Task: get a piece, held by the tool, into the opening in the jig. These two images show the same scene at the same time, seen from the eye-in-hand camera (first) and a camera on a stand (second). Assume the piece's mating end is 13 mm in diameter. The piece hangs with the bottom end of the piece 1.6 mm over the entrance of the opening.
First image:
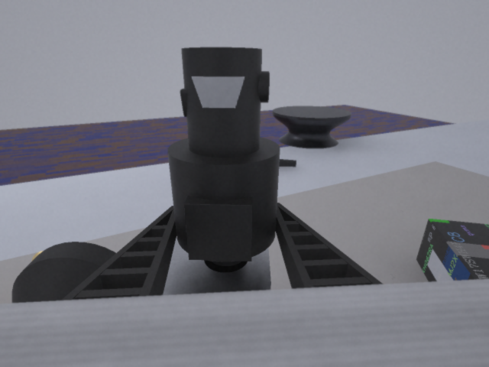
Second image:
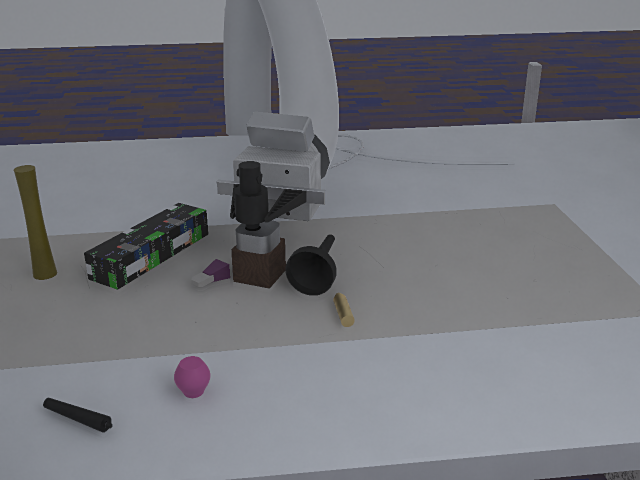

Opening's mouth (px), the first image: [226, 257]
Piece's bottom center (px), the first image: [227, 253]
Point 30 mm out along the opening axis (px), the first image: [224, 173]
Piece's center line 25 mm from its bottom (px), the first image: [225, 184]
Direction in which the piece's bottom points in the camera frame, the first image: [0.00, 0.92, 0.39]
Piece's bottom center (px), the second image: [252, 226]
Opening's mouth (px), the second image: [252, 227]
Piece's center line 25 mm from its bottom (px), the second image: [251, 201]
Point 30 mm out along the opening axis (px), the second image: [251, 198]
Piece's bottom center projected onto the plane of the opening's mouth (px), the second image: [252, 227]
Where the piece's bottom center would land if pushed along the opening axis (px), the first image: [227, 257]
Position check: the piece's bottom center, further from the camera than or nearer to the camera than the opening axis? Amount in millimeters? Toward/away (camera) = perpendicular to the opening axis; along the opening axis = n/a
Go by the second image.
0.3 mm further
